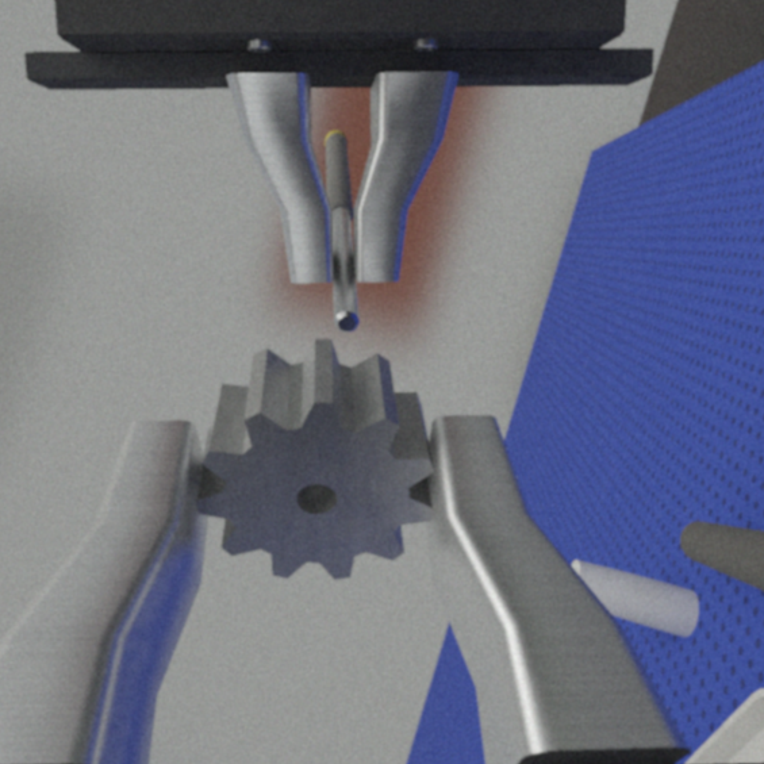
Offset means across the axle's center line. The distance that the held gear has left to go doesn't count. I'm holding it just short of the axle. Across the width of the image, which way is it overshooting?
To the left.

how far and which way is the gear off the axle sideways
5.9 mm left

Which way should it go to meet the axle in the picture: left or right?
Right

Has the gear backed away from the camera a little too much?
No

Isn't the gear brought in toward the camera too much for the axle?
Yes

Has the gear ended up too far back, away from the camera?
No
